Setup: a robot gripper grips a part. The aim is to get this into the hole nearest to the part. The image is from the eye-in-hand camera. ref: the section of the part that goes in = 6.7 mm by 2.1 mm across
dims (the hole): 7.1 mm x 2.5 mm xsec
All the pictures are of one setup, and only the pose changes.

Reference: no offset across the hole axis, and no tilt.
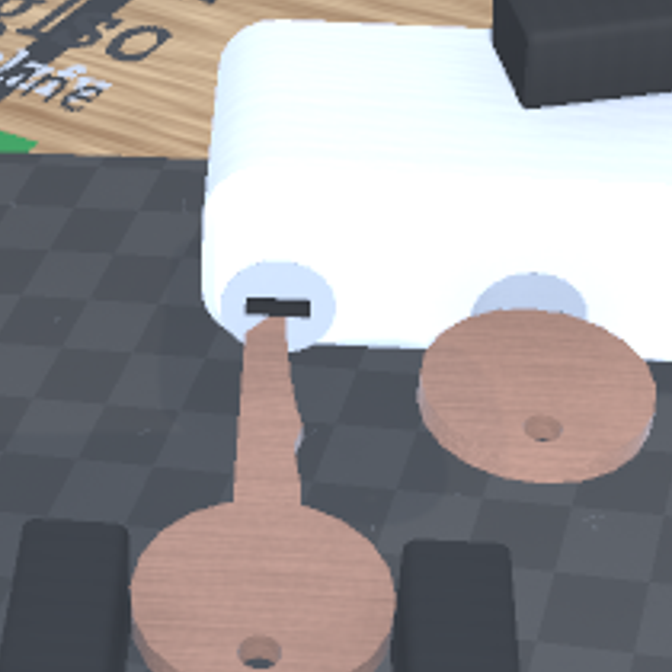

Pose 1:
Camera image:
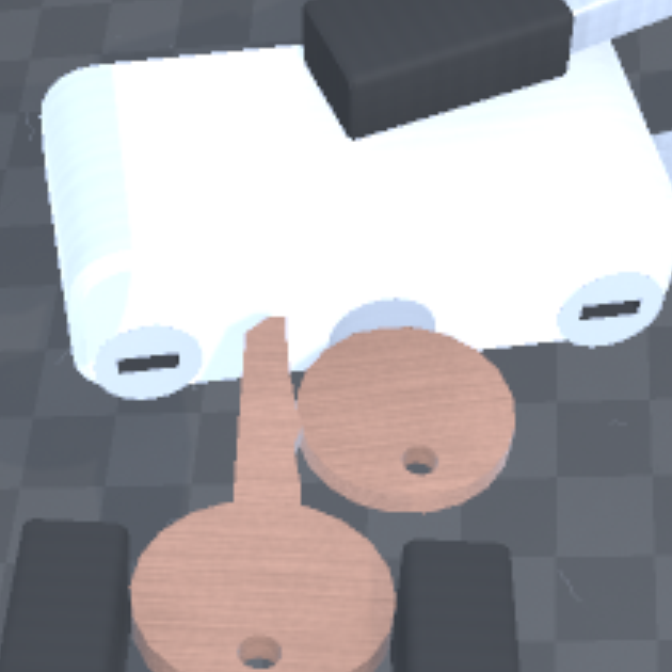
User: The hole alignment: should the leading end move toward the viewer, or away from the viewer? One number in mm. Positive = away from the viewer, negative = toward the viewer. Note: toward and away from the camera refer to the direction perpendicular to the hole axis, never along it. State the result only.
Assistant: 9.3

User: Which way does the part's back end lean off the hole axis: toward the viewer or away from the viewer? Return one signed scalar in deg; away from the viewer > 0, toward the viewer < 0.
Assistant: -12

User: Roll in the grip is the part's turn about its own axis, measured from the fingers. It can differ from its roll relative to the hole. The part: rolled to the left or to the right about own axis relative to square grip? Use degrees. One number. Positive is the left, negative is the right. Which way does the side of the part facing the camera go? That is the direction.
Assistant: 0

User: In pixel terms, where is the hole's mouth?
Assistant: [148, 363]

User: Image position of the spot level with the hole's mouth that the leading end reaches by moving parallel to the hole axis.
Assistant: [267, 282]

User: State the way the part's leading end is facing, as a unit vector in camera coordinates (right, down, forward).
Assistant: [0.05, -0.71, 0.71]

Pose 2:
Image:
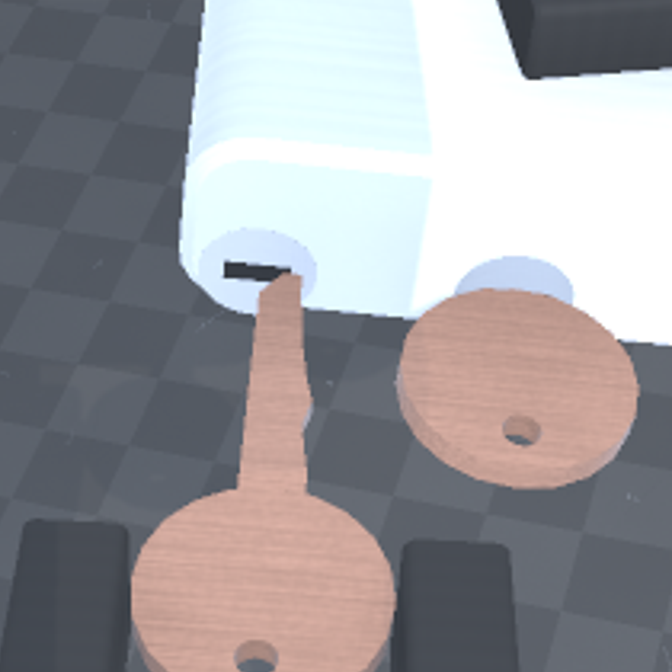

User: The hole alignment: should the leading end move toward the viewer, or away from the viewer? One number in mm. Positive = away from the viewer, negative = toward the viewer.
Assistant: -0.4

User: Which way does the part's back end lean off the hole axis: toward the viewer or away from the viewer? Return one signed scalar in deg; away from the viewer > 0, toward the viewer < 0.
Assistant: 0

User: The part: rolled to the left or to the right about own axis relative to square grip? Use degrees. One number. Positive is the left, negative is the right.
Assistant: 0

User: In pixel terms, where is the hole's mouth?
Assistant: [257, 272]

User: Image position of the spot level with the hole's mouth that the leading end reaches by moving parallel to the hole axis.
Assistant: [292, 277]

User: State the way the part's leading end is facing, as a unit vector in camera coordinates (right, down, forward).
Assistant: [0.09, -0.80, 0.59]

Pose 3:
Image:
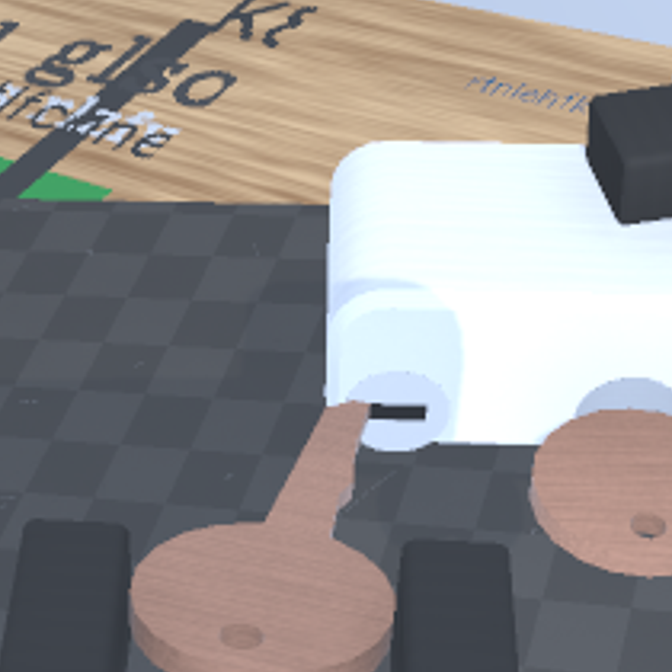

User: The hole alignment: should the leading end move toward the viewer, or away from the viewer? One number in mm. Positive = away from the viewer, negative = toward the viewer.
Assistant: 10.5

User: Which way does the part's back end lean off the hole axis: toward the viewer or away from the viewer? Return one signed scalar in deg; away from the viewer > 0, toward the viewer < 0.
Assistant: -15

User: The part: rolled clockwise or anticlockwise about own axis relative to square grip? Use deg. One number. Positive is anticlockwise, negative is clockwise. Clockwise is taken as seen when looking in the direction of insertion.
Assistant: -2

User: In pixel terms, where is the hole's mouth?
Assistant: [396, 412]

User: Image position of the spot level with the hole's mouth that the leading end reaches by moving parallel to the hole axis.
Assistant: [360, 343]

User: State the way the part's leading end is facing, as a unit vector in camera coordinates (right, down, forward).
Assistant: [0.28, -0.50, 0.82]

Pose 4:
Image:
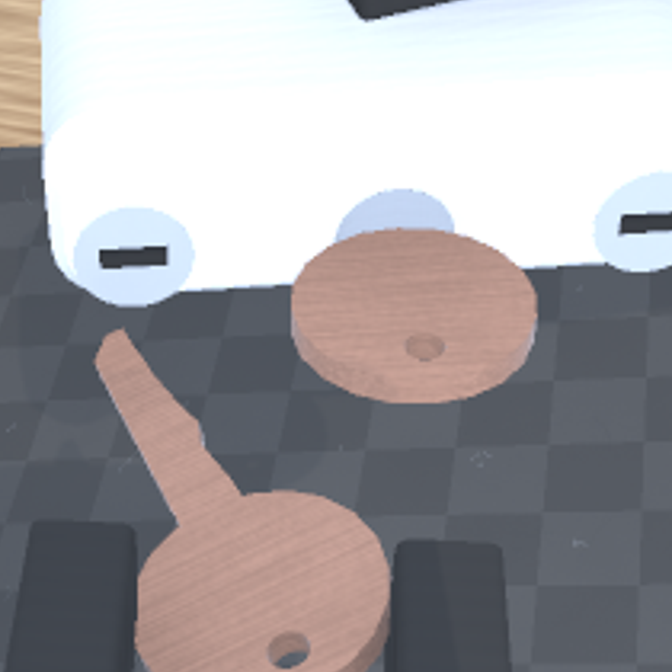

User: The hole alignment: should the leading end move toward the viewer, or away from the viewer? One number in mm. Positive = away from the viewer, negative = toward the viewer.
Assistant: -9.5

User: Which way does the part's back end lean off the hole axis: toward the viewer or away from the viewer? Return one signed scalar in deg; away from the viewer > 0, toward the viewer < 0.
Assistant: 0

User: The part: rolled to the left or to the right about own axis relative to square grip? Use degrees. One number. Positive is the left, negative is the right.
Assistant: 16

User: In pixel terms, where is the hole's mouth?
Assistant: [133, 257]

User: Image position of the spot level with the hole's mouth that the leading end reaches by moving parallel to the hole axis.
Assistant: [116, 331]

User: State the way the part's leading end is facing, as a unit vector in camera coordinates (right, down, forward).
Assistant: [-0.36, -0.66, 0.66]

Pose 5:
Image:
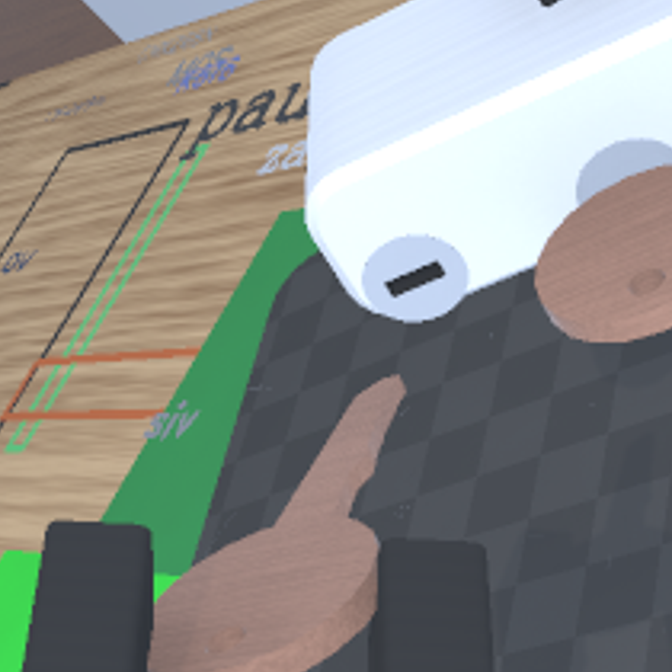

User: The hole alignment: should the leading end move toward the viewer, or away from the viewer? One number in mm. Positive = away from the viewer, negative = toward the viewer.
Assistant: 3.2

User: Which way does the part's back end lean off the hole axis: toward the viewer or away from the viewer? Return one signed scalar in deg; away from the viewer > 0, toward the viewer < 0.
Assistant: -10

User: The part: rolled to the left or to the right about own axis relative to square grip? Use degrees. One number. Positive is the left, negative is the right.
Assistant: 28

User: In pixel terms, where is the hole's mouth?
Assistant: [415, 279]

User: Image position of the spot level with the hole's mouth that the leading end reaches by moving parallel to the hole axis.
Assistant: [391, 258]

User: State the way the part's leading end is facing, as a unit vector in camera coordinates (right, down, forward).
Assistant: [0.37, -0.56, 0.75]
